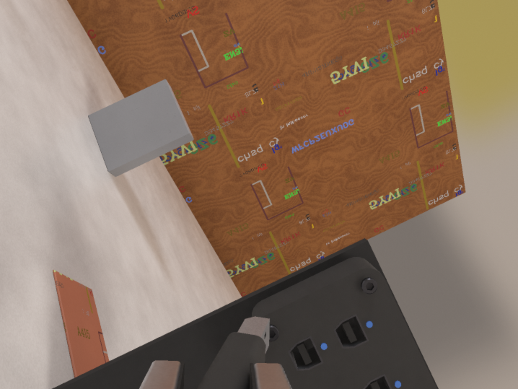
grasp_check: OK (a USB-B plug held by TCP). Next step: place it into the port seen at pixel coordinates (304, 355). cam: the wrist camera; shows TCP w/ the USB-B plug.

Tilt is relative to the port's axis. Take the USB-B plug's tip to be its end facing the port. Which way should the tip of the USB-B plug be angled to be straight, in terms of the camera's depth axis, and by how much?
Away from the camera, 2°
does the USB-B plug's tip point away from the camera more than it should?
no
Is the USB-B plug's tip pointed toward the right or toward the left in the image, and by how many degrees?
Toward the right, 19°
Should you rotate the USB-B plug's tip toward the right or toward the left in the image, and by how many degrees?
Toward the left, 19°
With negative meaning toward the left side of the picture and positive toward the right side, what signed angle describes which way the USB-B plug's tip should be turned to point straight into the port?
-19°
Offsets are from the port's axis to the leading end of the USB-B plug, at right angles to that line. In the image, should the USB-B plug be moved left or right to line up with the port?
Right
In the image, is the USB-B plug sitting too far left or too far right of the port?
Left
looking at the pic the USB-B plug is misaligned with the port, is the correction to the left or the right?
to the right
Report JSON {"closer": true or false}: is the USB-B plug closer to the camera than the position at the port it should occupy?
{"closer": true}
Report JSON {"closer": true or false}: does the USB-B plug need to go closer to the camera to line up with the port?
{"closer": false}
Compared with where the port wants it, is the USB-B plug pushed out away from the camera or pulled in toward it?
Pulled in
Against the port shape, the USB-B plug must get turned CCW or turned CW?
CCW
